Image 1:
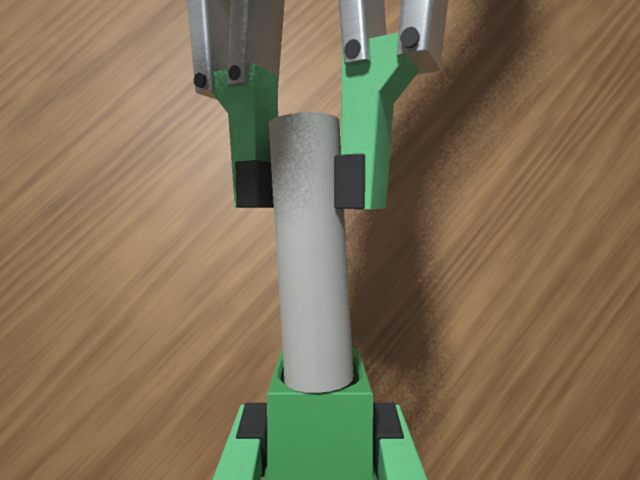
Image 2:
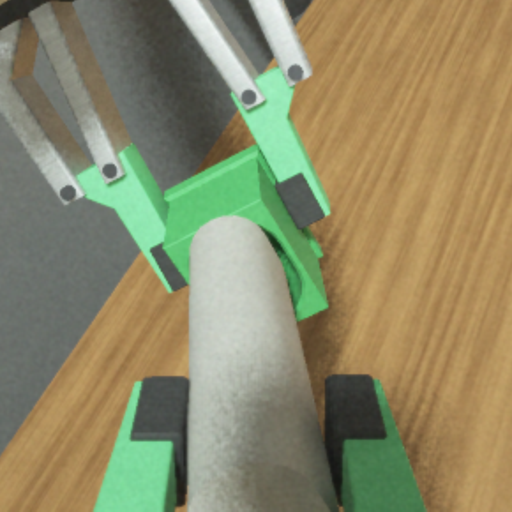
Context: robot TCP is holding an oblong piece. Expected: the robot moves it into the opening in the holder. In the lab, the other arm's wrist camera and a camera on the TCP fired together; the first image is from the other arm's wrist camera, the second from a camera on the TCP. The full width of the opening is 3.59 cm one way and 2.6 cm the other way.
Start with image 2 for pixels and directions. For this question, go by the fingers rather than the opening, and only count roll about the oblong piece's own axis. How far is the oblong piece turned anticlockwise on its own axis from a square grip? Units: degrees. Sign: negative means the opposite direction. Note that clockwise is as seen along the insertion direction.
26
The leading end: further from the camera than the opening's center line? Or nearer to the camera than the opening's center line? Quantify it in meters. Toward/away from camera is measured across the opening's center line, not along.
0.005 m nearer
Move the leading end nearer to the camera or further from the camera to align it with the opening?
Further
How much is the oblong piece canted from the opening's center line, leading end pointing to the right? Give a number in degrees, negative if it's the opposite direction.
-3
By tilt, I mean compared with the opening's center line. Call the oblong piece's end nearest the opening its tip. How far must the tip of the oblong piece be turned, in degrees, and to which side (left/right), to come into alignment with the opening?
3 degrees, right
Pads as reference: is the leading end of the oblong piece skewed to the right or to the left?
Left
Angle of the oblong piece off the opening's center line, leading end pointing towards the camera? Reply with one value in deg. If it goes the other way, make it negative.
-2
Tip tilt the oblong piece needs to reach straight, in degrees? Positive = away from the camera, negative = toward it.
-2°
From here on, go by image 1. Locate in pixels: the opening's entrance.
(319, 367)
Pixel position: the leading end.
(319, 371)
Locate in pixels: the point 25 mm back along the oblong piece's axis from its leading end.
(314, 295)
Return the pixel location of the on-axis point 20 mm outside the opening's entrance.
(319, 309)
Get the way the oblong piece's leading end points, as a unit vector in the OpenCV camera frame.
[0.06, 1.00, 0.04]
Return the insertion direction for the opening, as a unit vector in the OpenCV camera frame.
[0.00, 1.00, 0.04]
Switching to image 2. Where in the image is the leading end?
(237, 264)
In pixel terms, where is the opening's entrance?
(247, 279)
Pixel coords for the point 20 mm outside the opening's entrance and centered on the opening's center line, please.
(249, 327)
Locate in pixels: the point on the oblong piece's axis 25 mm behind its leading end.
(244, 322)
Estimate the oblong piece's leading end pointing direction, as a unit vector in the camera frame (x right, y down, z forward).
[-0.08, -0.31, 0.95]
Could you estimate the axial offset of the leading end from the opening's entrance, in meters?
0.001
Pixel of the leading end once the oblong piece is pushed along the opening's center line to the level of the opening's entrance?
(237, 263)
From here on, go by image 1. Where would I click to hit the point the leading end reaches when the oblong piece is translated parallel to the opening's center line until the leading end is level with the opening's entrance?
(319, 373)
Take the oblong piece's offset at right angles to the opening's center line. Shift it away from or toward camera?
Away
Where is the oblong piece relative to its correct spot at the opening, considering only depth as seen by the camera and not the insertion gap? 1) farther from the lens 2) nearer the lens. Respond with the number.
2
